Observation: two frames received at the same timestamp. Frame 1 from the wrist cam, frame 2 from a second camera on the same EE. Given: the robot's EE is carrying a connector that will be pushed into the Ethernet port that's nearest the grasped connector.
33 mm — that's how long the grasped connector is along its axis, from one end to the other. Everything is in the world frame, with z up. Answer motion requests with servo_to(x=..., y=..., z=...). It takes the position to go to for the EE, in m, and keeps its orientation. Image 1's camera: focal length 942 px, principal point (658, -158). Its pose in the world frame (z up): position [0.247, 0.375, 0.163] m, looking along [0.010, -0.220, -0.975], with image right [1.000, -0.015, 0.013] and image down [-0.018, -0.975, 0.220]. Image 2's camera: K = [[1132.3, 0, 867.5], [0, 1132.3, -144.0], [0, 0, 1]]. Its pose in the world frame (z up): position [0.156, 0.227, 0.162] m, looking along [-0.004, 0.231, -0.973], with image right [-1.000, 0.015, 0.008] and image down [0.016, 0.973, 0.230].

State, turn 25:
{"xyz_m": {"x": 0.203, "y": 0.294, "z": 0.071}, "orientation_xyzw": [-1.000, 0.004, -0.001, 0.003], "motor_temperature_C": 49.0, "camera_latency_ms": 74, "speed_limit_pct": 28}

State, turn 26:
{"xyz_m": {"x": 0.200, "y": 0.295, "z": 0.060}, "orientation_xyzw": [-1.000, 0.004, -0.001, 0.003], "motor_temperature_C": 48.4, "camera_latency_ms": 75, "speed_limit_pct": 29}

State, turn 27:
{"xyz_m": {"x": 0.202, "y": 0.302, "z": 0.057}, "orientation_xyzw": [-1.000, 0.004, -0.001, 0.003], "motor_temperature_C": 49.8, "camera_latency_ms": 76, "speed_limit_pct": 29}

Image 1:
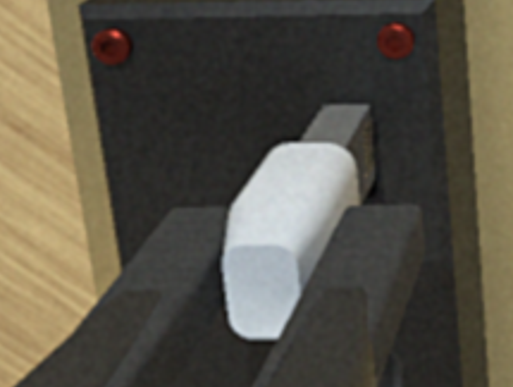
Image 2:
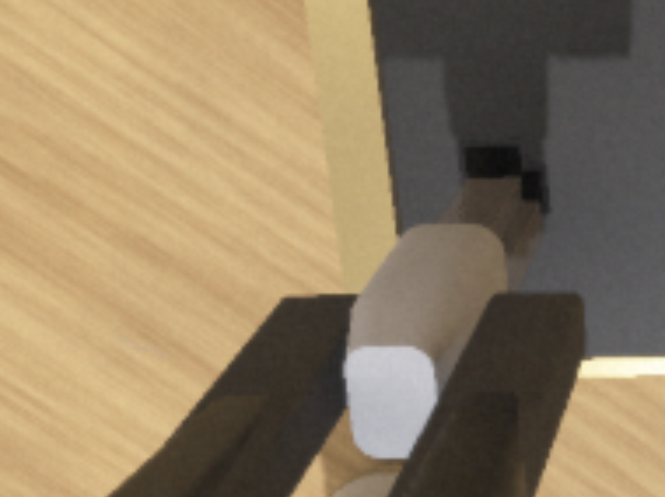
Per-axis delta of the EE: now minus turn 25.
{"x": -0.001, "y": 0.008, "z": -0.014}
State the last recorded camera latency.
76 ms
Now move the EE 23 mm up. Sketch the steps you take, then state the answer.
Now at {"x": 0.202, "y": 0.302, "z": 0.057}
Move by {"x": 0.000, "y": 0.000, "z": 0.023}
x: 0.202 + 0.000 = 0.202
y: 0.302 + 0.000 = 0.302
z: 0.057 + 0.023 = 0.080
So: servo_to(x=0.202, y=0.302, z=0.080)
